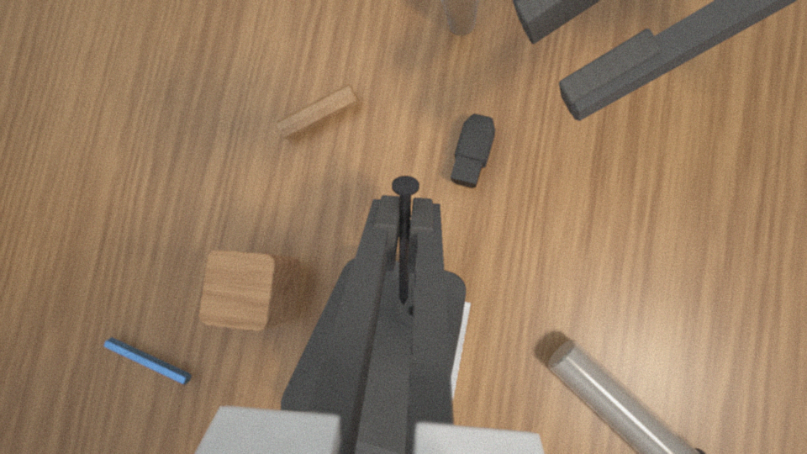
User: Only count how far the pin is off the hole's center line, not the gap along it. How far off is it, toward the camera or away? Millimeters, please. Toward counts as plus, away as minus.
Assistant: -1.0 mm
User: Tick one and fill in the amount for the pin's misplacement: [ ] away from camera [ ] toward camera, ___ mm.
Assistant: Away from camera, 1.0 mm
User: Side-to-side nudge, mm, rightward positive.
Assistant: 4.5 mm
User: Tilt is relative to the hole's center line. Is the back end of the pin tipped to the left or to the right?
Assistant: right
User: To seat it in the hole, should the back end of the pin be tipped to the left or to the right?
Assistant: left
